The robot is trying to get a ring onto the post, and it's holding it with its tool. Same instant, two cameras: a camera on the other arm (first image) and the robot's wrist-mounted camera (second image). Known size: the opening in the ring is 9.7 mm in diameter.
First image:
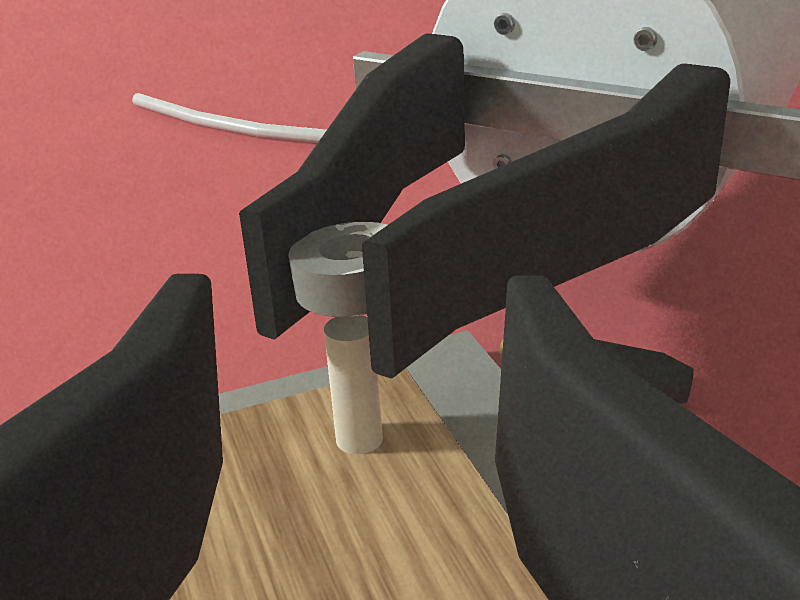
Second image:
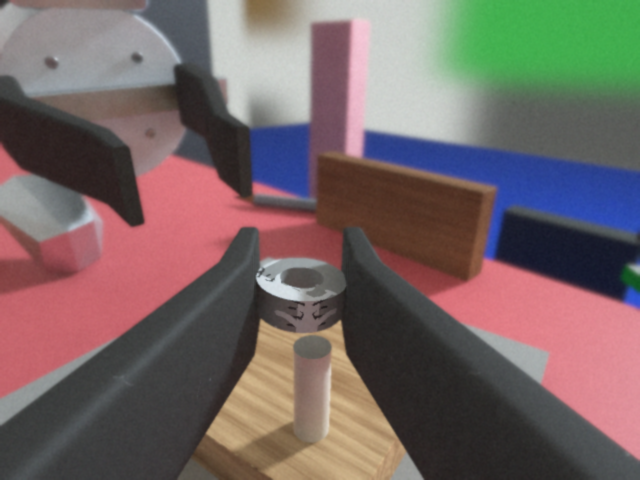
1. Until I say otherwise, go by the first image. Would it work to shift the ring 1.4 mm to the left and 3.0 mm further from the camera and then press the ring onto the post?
No. Swing the ring's top 3° to the right and 2° nearer to the camera, pivoting on its bottom. Then make that move, and guide it straight on.
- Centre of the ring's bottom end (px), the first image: (354, 288)
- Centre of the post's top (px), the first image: (349, 327)
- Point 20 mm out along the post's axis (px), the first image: (339, 225)
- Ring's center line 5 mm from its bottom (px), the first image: (350, 262)
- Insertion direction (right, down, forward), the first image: [0.05, 0.86, 0.51]
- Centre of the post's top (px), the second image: (312, 346)
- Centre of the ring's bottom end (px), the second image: (299, 308)
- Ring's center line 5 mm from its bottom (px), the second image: (301, 288)
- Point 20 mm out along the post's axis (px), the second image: (313, 269)
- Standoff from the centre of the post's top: 9.5 mm
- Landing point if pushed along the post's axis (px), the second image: (299, 342)
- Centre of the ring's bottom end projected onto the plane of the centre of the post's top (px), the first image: (358, 335)
